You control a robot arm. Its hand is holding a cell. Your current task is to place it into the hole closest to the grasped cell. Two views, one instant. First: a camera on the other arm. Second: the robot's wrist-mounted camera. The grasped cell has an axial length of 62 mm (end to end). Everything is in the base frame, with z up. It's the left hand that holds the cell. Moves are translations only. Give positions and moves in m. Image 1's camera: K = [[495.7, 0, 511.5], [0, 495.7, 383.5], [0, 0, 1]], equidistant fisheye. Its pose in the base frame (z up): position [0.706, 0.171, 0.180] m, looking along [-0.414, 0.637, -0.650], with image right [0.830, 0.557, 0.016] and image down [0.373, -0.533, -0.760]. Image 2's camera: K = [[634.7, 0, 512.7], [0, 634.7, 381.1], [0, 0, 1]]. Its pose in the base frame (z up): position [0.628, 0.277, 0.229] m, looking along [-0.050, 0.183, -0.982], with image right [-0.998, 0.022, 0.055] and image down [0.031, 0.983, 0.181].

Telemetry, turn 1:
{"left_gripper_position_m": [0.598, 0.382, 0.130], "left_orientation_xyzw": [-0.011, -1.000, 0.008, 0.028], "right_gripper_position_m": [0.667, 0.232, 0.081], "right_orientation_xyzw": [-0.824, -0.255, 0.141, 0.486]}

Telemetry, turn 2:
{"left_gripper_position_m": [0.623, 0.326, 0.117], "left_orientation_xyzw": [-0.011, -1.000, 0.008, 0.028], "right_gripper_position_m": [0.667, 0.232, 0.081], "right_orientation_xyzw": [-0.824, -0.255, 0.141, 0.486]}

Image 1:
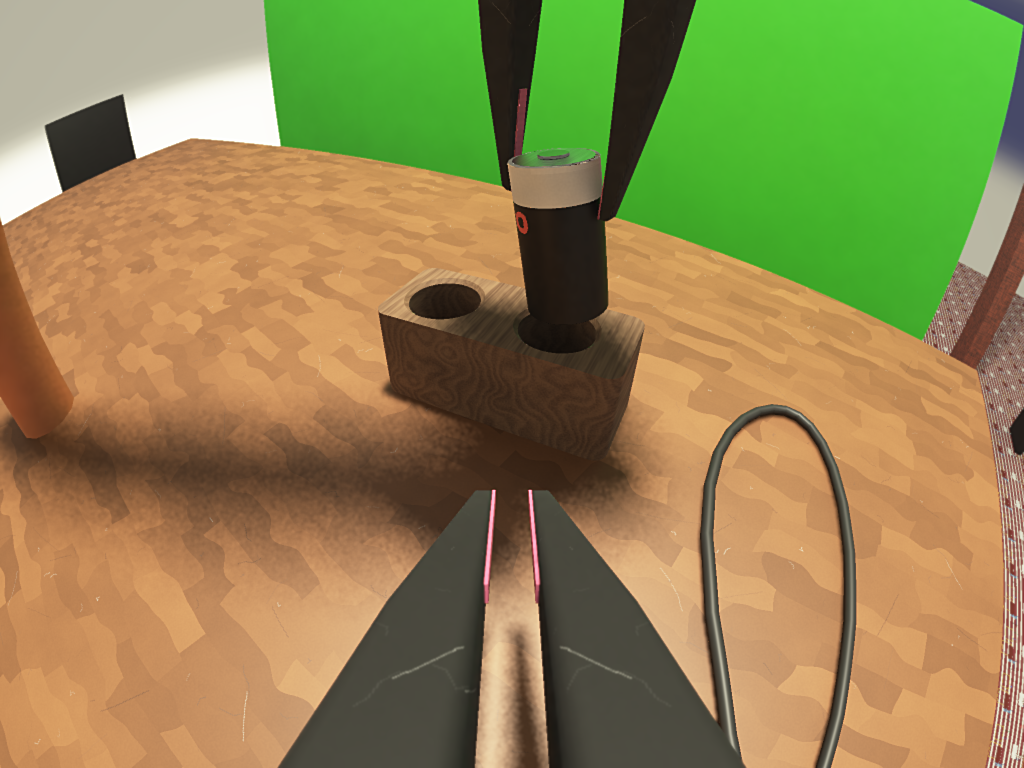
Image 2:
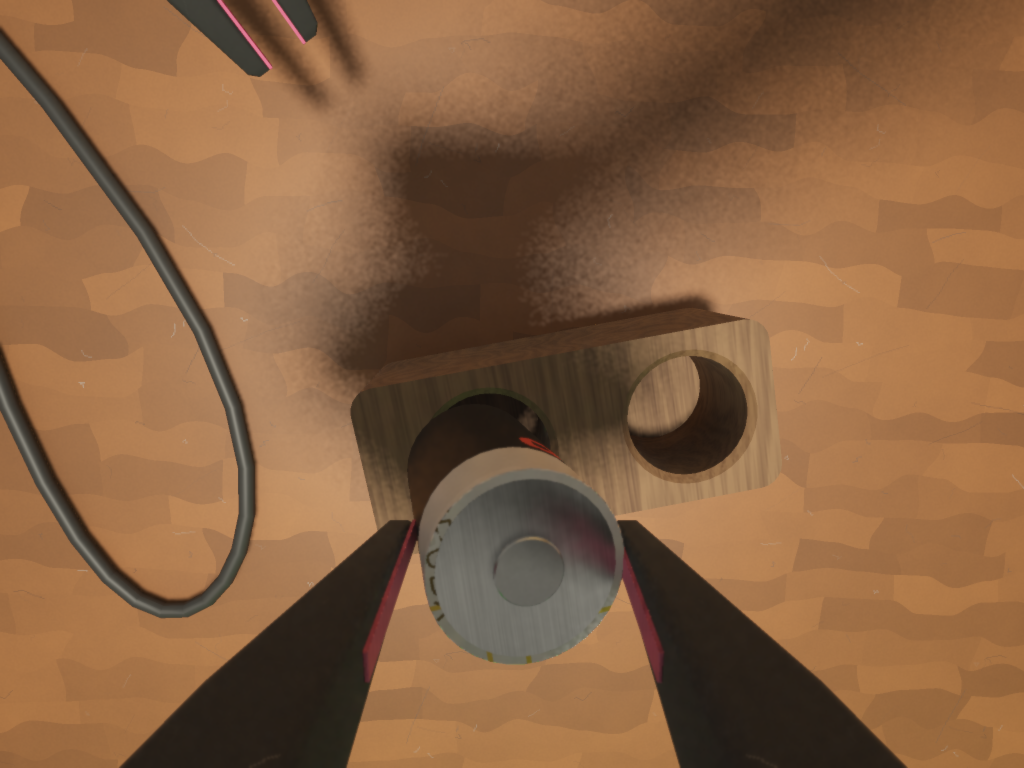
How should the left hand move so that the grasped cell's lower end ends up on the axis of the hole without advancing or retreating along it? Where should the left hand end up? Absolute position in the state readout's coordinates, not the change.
[0.619, 0.327, 0.117]
